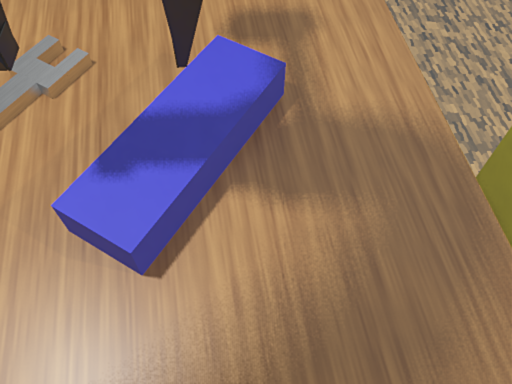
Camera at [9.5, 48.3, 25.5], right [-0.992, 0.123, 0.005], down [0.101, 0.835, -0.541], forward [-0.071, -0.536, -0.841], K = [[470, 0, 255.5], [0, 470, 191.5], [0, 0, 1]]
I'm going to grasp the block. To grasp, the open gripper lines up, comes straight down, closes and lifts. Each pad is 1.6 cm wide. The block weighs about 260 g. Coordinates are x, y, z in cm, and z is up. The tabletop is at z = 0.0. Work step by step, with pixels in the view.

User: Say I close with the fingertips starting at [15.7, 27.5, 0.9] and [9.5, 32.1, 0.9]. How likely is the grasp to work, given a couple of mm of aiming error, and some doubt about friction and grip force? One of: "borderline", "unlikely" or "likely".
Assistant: Open fingertips: [124, 139] and [222, 187]
Their height above the table: 0.9 cm
Way in: clear.
The fingers overlap it by 2.1 cm from their tips.
Width at the pads: 5.6 cm
Once gripped, the pads press on it head-on.
Weight: about 260 g
Center of mass: [184, 141], 1.5 cm horizontally from the middle of where it's gripped
The pads can hold that.
Answer: likely
